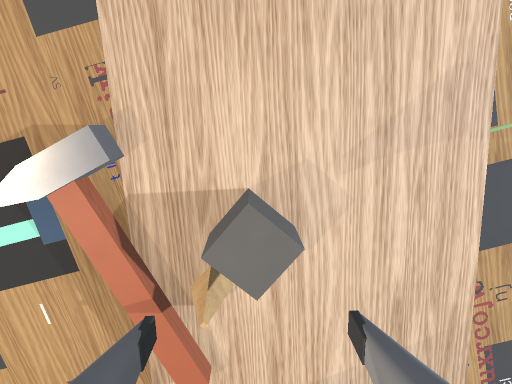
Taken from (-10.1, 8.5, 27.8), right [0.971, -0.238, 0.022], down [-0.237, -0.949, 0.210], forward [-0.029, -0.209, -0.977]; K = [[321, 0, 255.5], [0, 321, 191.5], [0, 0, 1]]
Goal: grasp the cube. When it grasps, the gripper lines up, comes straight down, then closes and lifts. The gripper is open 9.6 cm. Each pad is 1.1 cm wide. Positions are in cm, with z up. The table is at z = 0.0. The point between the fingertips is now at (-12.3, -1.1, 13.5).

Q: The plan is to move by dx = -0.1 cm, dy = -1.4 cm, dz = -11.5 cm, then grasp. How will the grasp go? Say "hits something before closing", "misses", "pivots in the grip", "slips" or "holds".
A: slips

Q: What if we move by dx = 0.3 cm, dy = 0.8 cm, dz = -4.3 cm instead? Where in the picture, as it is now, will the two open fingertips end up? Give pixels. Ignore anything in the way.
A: (176, 272) and (329, 268)

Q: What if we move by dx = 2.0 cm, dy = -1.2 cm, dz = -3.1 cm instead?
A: (208, 305) and (368, 301)

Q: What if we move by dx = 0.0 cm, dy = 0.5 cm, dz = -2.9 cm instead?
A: (167, 289) and (331, 285)

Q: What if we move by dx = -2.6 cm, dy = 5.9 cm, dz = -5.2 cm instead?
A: (110, 202) and (264, 199)

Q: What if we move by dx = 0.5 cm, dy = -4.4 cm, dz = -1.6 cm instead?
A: (194, 373) and (360, 368)

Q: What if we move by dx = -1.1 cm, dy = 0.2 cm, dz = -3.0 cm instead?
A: (150, 297) and (313, 293)

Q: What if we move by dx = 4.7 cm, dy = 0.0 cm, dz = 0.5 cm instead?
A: (248, 311) and (446, 306)
